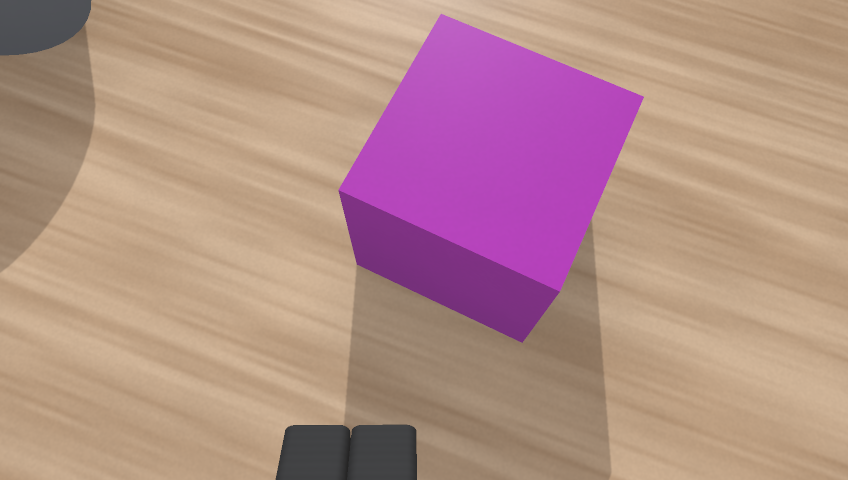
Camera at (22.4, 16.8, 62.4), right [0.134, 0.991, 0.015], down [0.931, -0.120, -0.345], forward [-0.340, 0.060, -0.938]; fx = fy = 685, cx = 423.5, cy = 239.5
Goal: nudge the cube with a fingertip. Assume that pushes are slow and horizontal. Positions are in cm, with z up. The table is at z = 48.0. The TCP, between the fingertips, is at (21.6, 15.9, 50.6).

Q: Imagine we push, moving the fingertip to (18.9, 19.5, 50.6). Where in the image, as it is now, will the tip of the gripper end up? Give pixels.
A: (531, 264)

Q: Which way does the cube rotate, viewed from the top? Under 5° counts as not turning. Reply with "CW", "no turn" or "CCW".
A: CCW

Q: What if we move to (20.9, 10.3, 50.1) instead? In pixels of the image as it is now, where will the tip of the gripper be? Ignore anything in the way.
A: (22, 450)

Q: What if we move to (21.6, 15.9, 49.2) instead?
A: (358, 451)
